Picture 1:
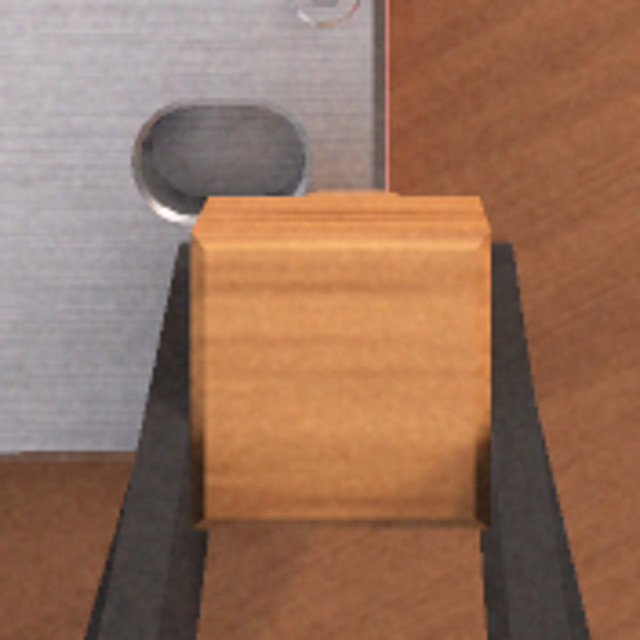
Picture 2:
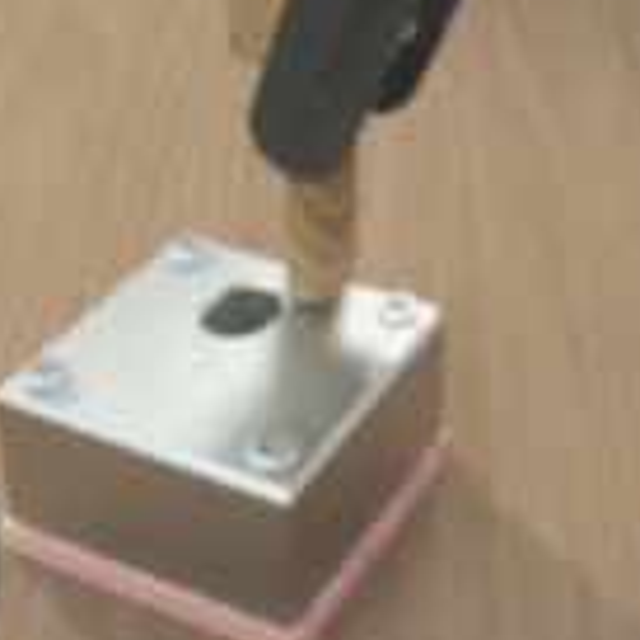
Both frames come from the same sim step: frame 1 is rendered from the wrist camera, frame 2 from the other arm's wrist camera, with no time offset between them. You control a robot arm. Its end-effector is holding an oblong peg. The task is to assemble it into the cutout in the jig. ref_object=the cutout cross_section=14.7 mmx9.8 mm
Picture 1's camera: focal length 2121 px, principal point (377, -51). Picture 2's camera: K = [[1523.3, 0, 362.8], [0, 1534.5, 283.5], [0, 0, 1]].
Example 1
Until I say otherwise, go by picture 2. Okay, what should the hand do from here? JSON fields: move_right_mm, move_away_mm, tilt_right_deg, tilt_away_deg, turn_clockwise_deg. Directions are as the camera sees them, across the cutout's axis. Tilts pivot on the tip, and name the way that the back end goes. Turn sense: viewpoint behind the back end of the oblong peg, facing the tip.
{"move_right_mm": -11.6, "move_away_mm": -6.4, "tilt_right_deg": -1, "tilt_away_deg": 3, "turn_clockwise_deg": 0}
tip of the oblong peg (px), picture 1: (351, 238)
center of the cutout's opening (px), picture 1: (222, 161)
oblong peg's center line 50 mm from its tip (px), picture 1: (341, 363)
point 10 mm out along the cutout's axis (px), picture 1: (217, 172)
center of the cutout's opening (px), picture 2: (243, 309)
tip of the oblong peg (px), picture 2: (319, 276)
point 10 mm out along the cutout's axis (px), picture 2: (241, 252)
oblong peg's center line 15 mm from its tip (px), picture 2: (320, 193)
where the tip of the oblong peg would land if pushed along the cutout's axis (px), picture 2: (319, 283)
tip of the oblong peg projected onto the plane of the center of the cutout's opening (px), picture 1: (351, 236)
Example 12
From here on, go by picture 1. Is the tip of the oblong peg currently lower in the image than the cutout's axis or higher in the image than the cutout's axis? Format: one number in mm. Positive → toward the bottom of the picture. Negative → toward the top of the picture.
6.7
